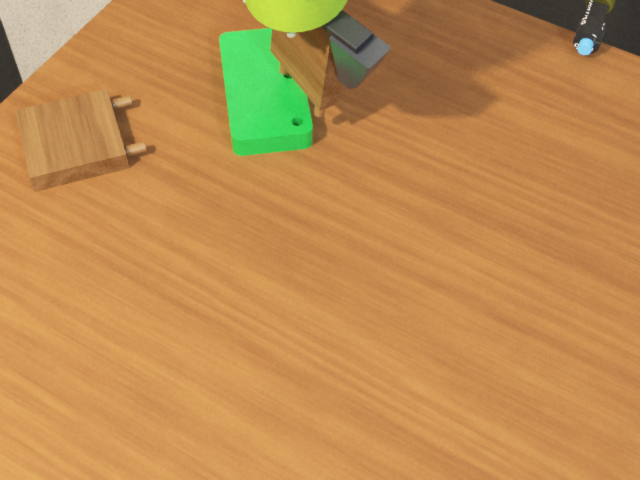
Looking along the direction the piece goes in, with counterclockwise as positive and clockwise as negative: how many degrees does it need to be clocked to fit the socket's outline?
-24.4°

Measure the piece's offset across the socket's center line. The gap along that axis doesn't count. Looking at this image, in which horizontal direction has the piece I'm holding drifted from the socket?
To the right.

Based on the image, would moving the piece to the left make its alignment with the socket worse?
No

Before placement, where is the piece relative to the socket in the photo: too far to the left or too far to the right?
It's too far to the right.

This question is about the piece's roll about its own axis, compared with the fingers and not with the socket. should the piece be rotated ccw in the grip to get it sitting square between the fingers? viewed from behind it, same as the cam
yes

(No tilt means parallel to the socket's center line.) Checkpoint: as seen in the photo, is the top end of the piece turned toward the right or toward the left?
right

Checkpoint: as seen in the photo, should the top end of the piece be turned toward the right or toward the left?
left

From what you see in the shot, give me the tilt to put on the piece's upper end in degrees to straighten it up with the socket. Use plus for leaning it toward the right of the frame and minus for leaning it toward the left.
-5.8°
